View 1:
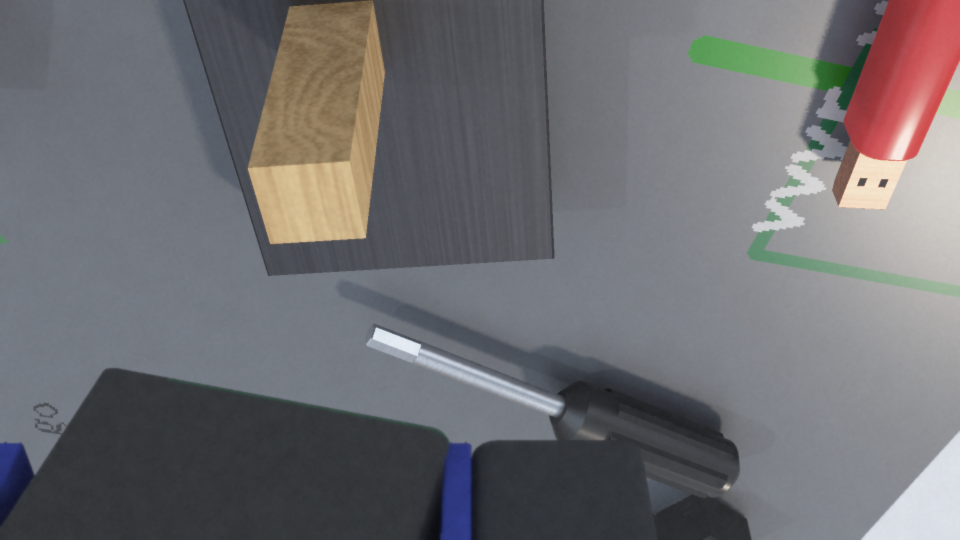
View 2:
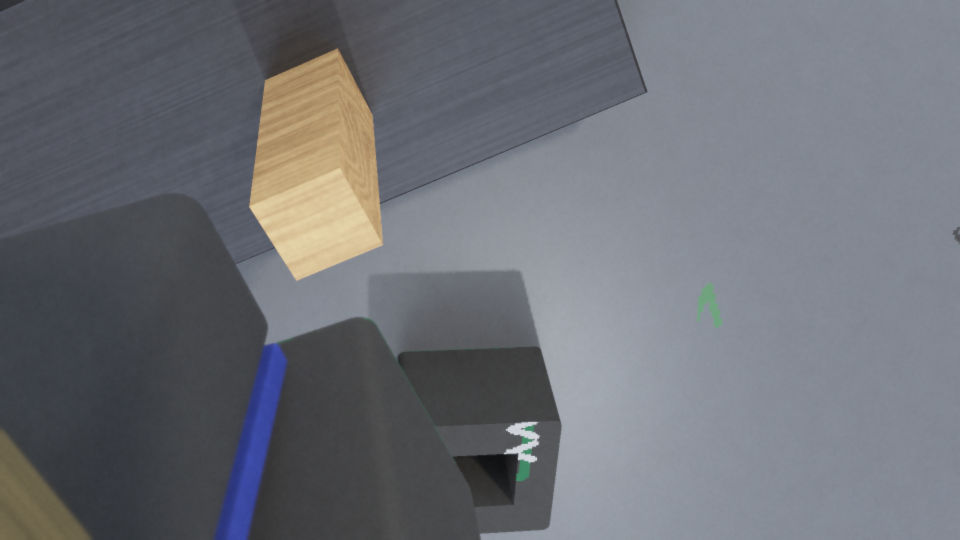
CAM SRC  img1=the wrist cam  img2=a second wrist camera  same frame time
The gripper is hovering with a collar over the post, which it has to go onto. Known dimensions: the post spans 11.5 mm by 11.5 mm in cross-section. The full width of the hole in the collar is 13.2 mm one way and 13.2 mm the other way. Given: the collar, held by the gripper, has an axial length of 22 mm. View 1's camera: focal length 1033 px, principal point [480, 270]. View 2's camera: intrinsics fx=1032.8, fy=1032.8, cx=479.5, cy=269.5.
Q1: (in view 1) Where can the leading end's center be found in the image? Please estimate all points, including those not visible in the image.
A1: [293, 500]

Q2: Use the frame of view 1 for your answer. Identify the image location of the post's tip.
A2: [308, 204]

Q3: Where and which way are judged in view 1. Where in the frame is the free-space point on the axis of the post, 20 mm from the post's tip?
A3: [285, 331]

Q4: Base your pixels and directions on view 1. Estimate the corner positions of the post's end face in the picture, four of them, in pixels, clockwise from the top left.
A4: [247, 168], [349, 161], [365, 238], [270, 244]

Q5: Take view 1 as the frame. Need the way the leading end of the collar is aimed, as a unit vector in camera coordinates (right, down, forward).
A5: [0.23, -0.67, 0.70]

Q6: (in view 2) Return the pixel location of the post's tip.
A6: [317, 226]

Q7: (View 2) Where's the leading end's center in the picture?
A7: [266, 463]

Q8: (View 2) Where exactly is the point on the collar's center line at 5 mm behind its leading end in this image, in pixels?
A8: [269, 517]

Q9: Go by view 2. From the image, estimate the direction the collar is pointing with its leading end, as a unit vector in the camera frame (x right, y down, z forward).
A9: [-0.18, -0.72, 0.67]

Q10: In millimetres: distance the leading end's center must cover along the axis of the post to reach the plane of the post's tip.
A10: 41.7 mm

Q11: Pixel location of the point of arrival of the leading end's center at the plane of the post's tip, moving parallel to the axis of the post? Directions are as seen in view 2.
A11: [284, 206]

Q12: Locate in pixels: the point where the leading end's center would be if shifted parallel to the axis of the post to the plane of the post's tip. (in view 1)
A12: [340, 187]

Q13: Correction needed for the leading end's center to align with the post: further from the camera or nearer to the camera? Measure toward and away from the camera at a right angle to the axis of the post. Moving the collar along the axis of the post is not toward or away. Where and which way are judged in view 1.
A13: Further

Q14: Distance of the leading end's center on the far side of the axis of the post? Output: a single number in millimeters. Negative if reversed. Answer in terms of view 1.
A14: -3.3

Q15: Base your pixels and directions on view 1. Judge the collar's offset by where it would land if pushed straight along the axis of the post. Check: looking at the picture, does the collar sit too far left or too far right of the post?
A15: Too far right

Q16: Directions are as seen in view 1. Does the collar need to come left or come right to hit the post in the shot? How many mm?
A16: Left, 3.2 mm

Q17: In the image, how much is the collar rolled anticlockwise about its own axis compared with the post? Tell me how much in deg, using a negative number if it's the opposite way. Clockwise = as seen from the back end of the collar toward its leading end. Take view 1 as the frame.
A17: -5

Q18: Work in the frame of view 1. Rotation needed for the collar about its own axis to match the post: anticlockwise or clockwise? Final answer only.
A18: Anticlockwise

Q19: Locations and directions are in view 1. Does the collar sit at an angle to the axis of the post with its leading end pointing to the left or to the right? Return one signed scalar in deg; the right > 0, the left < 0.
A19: 13

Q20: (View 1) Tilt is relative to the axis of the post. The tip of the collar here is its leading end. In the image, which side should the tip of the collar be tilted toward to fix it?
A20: Left

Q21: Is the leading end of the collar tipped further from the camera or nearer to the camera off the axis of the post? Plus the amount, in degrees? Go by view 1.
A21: Nearer, 3 deg

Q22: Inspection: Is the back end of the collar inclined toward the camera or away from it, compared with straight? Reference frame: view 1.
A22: The back end is inclined 3° away from the camera.

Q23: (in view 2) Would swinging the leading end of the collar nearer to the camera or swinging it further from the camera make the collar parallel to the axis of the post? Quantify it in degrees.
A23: Further, 12 deg

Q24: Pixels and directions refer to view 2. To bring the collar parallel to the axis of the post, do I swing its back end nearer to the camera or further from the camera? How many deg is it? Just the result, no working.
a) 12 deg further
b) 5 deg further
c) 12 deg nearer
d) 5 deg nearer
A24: c
